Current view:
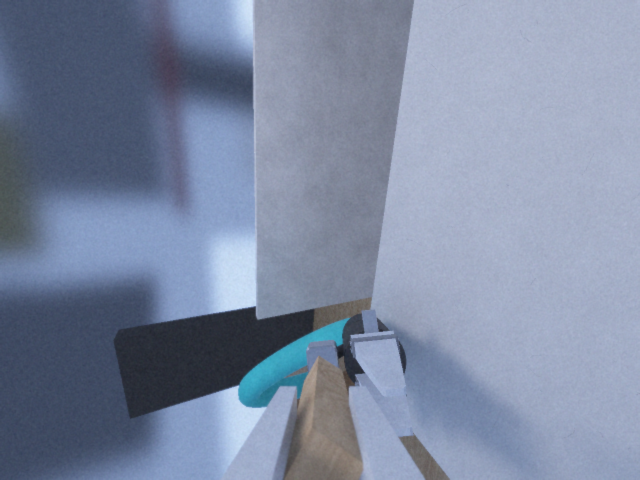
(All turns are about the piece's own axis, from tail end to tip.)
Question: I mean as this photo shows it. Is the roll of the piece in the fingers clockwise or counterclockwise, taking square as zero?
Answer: Clockwise
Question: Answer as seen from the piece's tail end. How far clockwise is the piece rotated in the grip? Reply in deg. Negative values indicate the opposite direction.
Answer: 31
